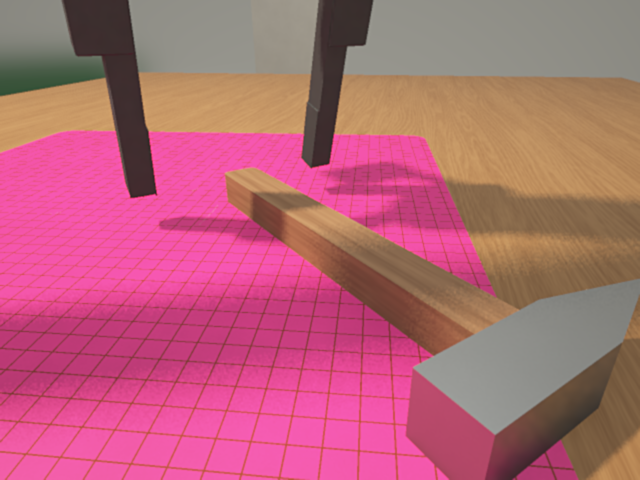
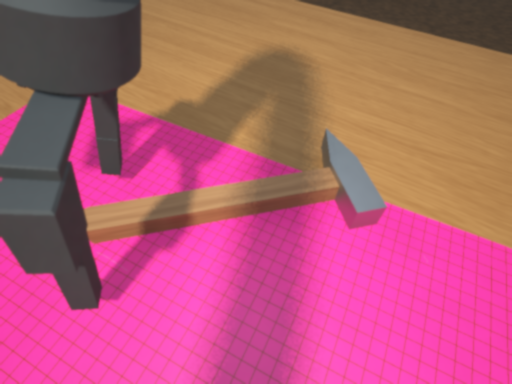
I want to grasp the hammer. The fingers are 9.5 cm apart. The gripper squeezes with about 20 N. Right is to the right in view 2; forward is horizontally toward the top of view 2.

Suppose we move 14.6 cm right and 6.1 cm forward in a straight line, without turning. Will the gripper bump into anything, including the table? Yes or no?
No
